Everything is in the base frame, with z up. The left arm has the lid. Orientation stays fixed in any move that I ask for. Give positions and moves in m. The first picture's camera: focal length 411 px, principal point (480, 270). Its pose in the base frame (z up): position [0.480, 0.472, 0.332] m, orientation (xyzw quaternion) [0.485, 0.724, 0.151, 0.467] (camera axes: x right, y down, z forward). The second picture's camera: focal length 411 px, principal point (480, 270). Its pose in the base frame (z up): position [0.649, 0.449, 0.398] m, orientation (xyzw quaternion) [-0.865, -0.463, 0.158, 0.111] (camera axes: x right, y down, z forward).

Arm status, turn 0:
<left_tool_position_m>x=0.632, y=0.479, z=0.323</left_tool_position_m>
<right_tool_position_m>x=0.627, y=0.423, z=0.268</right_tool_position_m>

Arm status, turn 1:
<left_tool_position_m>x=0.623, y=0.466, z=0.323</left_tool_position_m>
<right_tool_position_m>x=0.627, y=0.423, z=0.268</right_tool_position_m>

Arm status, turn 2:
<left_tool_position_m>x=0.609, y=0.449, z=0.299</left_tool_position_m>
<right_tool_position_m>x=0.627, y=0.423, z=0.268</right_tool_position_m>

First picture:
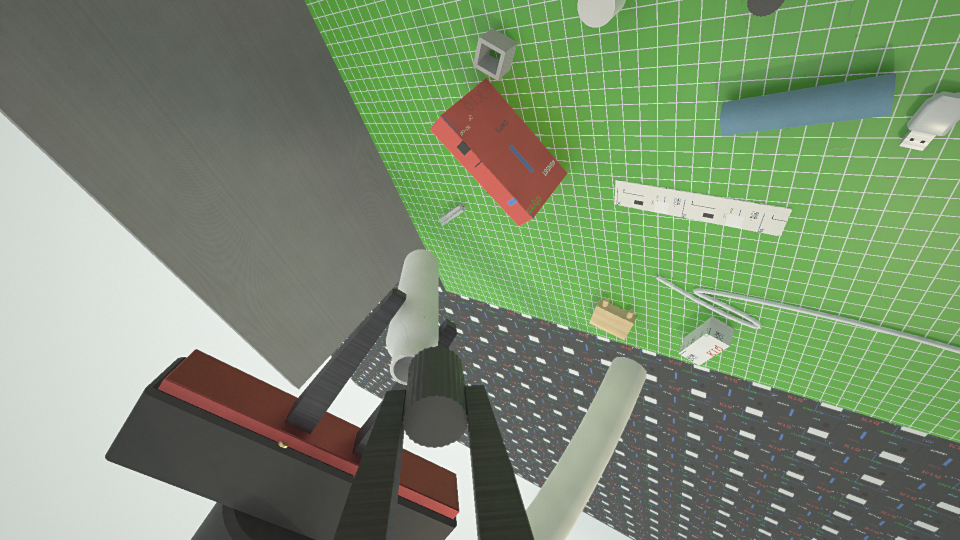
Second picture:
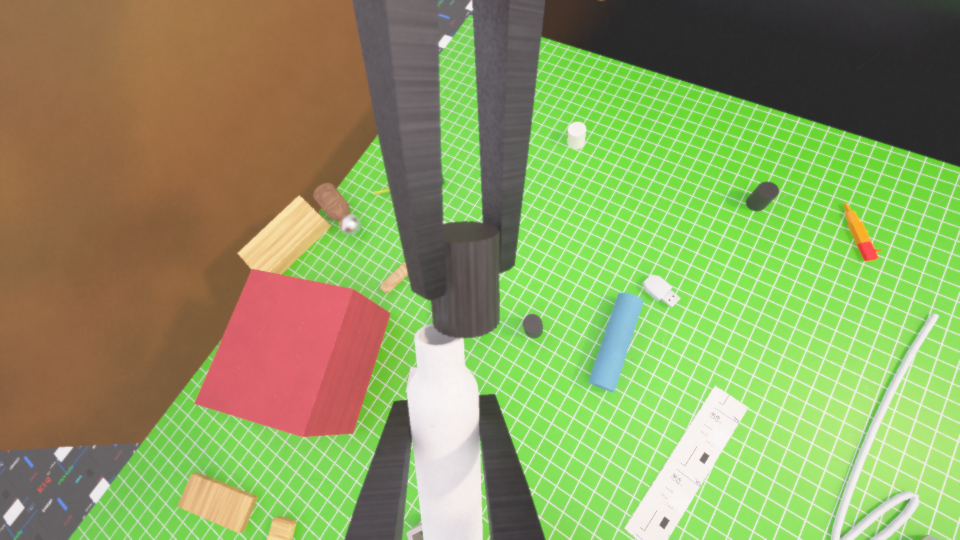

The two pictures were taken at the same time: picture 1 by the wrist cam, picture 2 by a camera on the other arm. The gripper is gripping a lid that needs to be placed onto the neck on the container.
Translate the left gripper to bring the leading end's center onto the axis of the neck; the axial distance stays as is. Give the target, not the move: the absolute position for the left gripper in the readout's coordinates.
x=0.609, y=0.442, z=0.304
